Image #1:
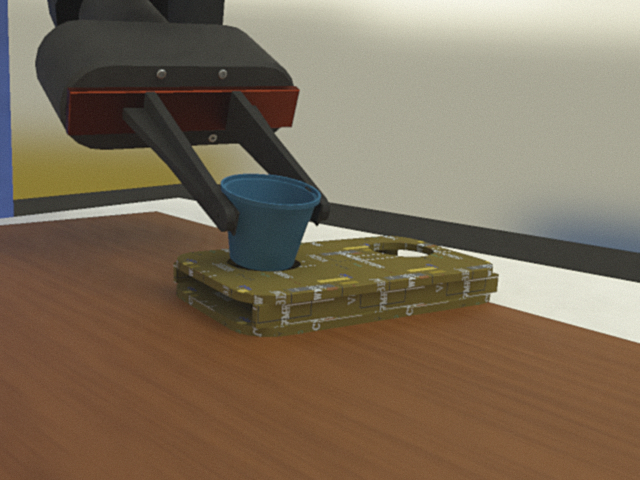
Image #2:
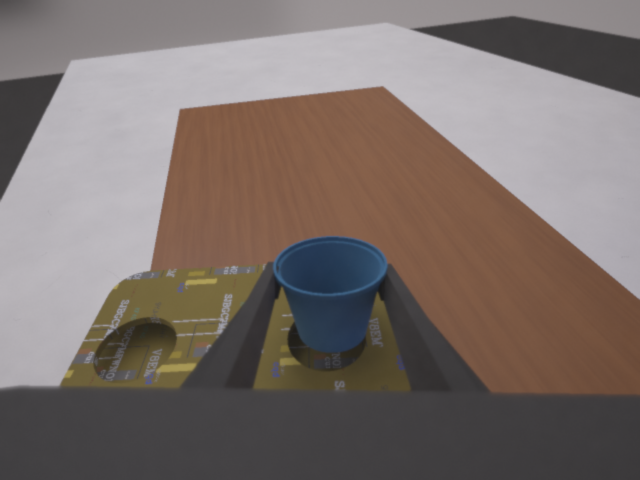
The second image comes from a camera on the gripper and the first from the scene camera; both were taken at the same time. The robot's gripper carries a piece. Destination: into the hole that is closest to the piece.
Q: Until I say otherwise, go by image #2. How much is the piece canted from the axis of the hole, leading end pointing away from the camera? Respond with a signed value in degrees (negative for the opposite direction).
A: -10

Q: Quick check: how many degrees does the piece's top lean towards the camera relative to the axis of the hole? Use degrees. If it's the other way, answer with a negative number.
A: -10

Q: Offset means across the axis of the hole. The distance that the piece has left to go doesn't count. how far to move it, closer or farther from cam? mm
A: closer, 2.3 mm

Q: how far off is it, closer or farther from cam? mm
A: farther, 2.3 mm

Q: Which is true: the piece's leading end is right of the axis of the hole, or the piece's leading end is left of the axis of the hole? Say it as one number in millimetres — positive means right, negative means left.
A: 2.7
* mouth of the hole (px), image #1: (264, 262)
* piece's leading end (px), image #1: (261, 258)
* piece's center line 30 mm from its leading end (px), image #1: (270, 196)
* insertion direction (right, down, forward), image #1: [-0.05, 0.98, 0.20]
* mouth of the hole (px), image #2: (326, 336)
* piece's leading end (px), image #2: (332, 328)
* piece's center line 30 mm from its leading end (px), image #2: (330, 269)
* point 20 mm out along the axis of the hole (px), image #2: (325, 305)
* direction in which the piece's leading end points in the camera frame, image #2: [0.04, 0.88, 0.47]
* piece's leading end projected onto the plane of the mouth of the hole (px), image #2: (332, 332)
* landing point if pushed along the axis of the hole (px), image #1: (261, 264)

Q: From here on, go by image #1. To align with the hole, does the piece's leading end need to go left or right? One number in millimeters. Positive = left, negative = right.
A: -1.2

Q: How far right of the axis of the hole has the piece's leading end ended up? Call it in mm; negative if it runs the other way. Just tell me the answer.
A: -1.2

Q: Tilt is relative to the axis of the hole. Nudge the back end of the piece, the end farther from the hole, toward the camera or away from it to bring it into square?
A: Away from it
